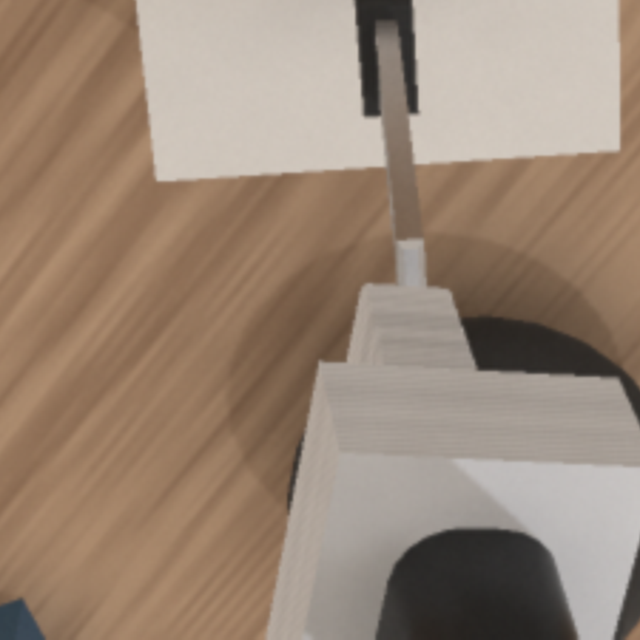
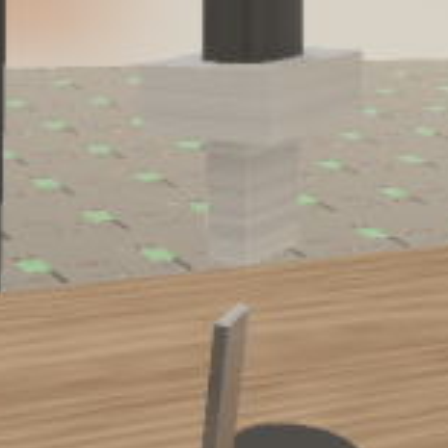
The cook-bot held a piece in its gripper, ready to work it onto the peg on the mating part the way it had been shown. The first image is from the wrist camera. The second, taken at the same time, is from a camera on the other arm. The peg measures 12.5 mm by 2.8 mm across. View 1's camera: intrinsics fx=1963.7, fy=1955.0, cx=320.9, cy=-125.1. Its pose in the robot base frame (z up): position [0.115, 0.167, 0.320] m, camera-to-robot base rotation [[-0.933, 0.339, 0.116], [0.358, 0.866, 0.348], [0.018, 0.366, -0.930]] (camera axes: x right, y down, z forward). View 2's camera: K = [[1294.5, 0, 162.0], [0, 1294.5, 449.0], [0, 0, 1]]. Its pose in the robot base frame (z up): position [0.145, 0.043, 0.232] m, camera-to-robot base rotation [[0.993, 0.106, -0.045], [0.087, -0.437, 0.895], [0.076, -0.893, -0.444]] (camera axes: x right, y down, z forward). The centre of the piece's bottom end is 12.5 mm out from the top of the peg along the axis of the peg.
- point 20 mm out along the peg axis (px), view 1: (426, 413)
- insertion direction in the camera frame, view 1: [-0.02, -0.37, 0.93]
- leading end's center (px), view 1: (389, 364)

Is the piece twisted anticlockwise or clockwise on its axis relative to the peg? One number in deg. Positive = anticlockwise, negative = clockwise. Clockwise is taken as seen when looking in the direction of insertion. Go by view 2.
-13
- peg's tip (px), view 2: (232, 312)

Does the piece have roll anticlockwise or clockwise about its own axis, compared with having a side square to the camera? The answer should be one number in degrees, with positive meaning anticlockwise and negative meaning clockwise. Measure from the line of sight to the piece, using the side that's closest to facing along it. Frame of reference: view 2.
-32

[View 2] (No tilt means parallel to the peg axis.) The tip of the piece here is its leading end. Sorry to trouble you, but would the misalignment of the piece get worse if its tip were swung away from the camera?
No

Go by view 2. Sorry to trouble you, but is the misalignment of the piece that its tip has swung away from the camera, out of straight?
No
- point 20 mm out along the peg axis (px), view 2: (242, 211)
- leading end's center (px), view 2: (253, 253)

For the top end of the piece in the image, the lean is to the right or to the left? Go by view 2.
left

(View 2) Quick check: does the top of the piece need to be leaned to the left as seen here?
No.
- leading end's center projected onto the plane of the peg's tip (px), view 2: (246, 316)
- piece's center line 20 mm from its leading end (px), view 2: (253, 146)
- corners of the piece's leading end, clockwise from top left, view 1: (361, 281), (450, 287), (416, 443), (330, 439)

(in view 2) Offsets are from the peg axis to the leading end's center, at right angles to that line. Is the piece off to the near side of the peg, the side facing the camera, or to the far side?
near

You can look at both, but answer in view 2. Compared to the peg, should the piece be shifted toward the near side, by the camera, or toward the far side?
Toward the far side, 1.4 mm.
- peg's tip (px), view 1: (413, 294)
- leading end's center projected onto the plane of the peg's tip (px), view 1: (383, 292)
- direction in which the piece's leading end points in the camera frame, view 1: [-0.14, -0.37, 0.92]
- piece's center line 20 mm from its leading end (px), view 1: (427, 498)

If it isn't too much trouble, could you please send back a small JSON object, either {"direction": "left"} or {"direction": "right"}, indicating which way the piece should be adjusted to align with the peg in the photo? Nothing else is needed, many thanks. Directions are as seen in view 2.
{"direction": "left"}
